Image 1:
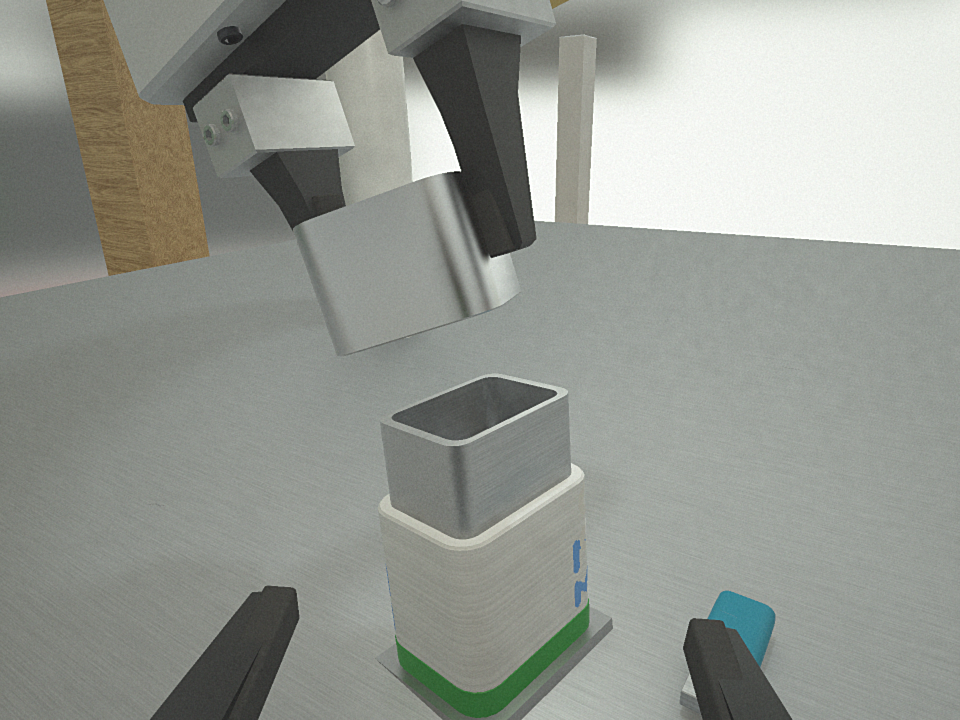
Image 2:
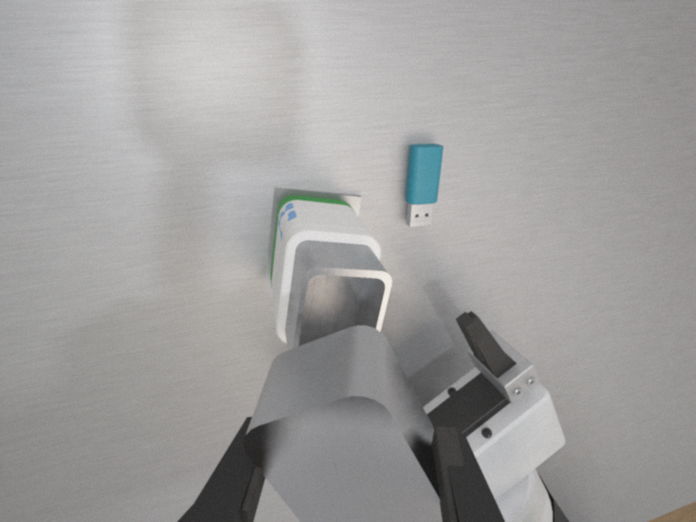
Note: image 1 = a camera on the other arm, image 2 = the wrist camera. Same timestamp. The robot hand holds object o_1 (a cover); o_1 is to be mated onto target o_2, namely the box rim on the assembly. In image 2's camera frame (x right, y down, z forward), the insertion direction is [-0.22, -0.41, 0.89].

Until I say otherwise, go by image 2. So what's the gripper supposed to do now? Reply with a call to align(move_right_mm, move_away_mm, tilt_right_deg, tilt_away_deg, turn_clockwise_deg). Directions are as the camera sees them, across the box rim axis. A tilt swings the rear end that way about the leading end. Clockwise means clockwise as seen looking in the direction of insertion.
align(3.2, -9.8, 15, 4, 36)
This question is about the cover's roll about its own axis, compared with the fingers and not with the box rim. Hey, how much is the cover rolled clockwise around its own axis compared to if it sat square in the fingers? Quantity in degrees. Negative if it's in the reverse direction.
-28
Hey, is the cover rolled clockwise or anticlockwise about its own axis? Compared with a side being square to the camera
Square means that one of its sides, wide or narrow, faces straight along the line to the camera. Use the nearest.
anticlockwise
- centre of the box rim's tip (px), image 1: [476, 404]
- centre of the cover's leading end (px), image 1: [439, 321]
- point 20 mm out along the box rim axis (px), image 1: [469, 324]
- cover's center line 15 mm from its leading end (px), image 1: [417, 255]
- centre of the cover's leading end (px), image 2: [354, 401]
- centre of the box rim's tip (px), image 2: [340, 326]
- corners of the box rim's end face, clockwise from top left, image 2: [304, 266], [394, 272], [369, 376], [288, 376]
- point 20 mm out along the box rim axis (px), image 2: [353, 365]
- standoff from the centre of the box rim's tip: 23.3 mm
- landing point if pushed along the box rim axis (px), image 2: [338, 352]
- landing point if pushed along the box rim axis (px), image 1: [448, 419]
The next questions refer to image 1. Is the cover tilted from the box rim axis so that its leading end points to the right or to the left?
right
